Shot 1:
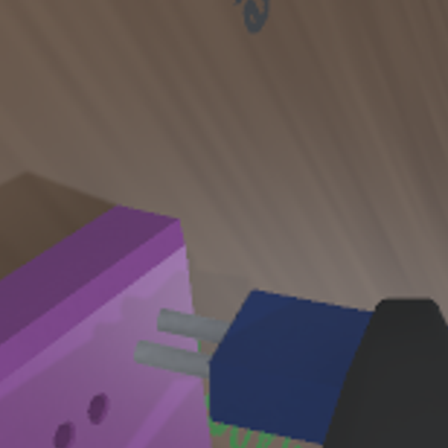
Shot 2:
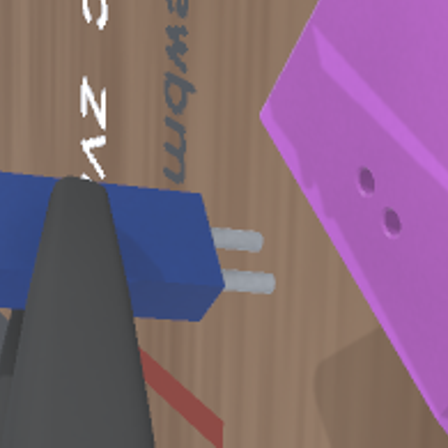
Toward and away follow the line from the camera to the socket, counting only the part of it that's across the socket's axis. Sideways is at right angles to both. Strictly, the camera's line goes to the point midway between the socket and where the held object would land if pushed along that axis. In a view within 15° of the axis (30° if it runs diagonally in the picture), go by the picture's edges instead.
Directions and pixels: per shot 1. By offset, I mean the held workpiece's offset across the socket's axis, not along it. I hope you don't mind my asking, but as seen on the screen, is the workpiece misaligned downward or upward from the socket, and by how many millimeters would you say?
Upward, 9.4 mm
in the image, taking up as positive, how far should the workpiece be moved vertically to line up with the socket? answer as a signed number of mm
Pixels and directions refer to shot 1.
-9.4 mm
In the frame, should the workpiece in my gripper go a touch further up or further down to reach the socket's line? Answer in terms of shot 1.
down
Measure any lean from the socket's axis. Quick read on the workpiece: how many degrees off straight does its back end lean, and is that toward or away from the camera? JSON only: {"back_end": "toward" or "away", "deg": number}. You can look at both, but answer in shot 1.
{"back_end": "away", "deg": 15.0}
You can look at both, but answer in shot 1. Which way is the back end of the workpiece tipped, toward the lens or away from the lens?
Away from the lens
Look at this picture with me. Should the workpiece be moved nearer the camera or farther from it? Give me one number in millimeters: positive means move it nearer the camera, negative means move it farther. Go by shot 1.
-5.7 mm
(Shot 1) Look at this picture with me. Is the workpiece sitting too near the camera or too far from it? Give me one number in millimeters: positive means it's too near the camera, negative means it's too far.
+5.7 mm
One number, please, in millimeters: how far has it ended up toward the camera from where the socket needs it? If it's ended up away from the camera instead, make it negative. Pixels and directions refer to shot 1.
+5.7 mm
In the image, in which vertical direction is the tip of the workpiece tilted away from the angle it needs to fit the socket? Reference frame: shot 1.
Down
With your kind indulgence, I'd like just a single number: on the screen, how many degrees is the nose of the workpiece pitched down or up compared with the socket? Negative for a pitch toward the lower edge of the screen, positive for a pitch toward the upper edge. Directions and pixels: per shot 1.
-4.4°
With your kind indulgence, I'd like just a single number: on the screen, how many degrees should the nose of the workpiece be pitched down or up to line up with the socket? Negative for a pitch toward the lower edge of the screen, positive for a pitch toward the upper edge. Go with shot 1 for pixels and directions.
+4.4°
